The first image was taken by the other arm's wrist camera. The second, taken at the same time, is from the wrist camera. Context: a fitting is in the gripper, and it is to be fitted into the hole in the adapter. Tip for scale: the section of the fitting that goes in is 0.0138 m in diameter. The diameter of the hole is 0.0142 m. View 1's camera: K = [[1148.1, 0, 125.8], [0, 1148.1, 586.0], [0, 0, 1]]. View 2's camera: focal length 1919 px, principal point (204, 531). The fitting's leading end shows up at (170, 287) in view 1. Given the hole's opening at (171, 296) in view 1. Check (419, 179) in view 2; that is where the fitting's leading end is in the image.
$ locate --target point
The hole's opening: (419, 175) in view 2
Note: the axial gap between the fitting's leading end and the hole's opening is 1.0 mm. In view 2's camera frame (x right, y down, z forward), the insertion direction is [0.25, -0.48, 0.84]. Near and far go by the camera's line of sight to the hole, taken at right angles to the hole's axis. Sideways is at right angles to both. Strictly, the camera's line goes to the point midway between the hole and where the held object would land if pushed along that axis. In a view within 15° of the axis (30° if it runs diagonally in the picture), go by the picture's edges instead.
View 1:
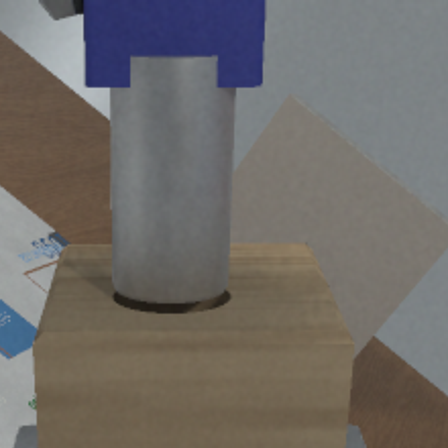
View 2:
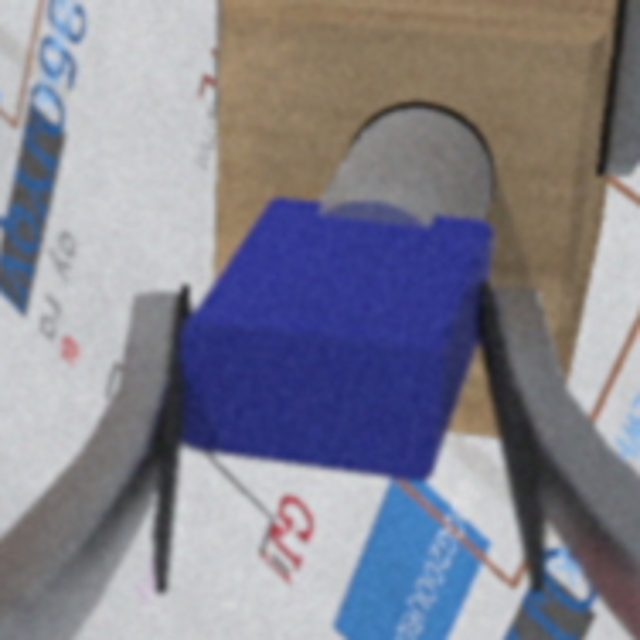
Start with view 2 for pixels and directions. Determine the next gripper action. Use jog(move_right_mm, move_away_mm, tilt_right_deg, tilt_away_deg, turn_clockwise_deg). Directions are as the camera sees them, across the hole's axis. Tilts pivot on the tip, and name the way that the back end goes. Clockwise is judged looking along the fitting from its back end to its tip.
jog(-0.2, 0.0, 0, 0, 0)
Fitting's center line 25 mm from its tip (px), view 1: (173, 58)
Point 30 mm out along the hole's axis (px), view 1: (173, 17)
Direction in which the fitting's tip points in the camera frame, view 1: [0.01, 0.86, 0.50]
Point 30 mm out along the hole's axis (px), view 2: (360, 296)
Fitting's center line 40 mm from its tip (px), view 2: (332, 351)
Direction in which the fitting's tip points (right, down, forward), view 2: [0.26, -0.48, 0.84]
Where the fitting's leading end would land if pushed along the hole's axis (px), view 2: (420, 176)
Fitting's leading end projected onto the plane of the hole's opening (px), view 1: (170, 296)
